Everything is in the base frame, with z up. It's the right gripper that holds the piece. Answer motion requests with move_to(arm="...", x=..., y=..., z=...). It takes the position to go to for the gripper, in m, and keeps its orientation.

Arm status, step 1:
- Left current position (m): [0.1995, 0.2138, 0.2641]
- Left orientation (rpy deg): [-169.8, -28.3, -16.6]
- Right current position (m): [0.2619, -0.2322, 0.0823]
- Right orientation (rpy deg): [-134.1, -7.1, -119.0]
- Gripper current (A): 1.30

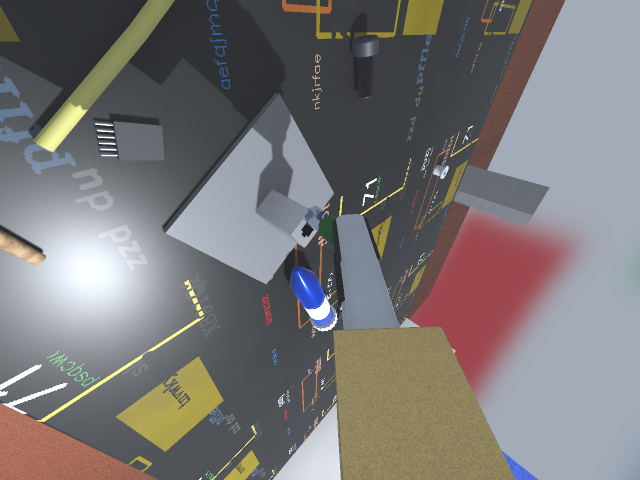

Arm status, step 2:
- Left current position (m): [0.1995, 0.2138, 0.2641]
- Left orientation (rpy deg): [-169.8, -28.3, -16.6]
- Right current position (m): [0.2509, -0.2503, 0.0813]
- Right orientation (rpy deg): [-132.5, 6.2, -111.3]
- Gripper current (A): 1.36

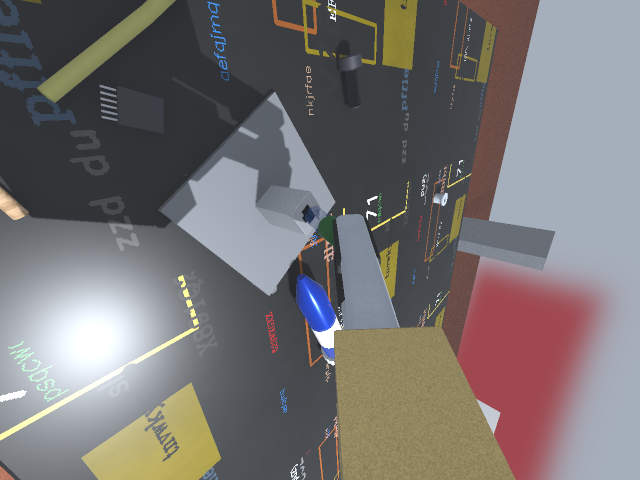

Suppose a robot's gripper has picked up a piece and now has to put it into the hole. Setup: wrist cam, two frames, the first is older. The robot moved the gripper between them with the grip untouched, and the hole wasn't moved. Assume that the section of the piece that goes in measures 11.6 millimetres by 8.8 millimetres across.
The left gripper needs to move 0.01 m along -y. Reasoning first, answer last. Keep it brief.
Now at [0.1995, 0.2138, 0.2641]
Move by [0.0000, -0.0100, 0.0000]
x: 0.1995 + 0.0000 = 0.1995
y: 0.2138 - 0.0100 = 0.2038
z: 0.2641 + 0.0000 = 0.2641
So: move_to(arm="left", x=0.1995, y=0.2038, z=0.2641)
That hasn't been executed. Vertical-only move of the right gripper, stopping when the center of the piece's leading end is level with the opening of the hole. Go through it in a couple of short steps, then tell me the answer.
Now at [0.2509, -0.2503, 0.0813]
Move by [0.0000, 0.0000, -0.0020]
x: 0.2509 + 0.0000 = 0.2509
y: -0.2503 + 0.0000 = -0.2503
z: 0.0813 - 0.0020 = 0.0793
So: move_to(arm="right", x=0.2509, y=-0.2503, z=0.0793)
